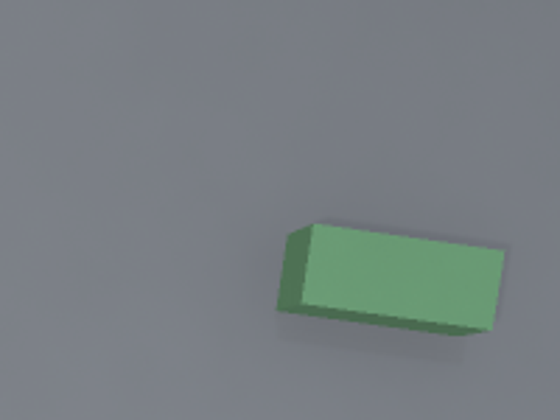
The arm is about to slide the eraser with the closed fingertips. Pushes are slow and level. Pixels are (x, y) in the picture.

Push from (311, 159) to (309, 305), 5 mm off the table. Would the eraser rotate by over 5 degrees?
Yes.
